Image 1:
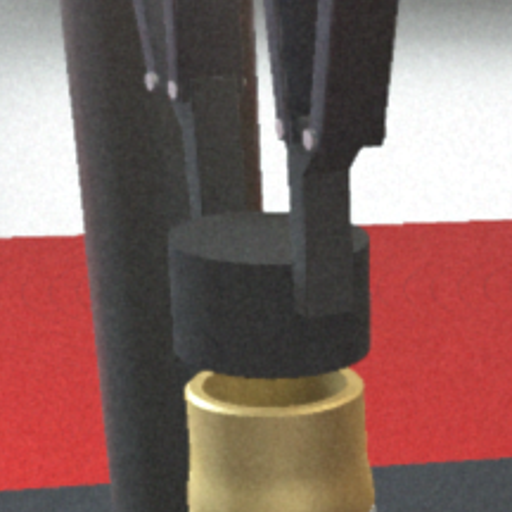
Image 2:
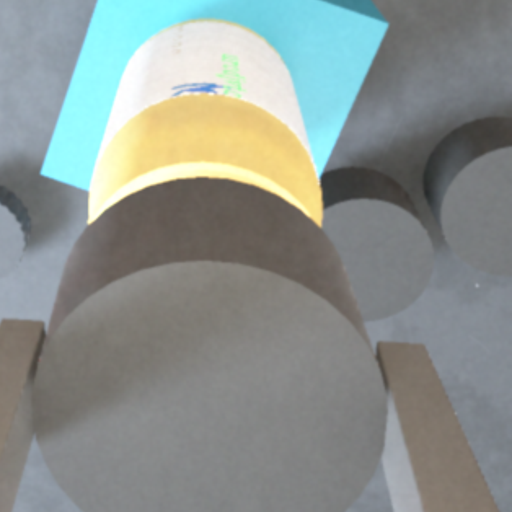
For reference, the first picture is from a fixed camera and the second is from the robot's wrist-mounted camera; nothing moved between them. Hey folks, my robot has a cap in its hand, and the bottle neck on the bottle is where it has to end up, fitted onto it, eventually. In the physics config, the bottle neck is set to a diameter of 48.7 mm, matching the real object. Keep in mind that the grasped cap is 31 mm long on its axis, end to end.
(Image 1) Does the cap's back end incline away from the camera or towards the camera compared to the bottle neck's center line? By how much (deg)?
Towards, 1°
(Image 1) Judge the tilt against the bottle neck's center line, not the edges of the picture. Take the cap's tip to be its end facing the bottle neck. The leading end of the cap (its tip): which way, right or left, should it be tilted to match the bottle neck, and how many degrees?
Right, 2°
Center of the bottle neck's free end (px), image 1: (275, 383)
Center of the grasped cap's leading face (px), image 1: (273, 347)
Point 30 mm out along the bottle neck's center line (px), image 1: (268, 276)
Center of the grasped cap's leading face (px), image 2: (202, 309)
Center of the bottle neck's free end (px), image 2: (202, 280)
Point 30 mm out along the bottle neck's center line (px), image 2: (201, 376)
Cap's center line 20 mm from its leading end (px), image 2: (204, 376)
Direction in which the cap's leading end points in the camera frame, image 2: [0.10, -0.30, 0.95]
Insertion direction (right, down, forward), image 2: [0.12, -0.32, 0.94]
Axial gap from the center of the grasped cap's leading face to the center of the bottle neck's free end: 10.4 mm
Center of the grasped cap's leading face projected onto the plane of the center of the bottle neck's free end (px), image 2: (203, 280)
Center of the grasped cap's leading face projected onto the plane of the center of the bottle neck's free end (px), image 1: (275, 383)
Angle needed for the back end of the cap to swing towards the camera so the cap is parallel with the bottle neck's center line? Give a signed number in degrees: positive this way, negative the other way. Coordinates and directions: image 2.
-1
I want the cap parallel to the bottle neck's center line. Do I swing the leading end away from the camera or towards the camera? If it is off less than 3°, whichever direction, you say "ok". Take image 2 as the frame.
ok
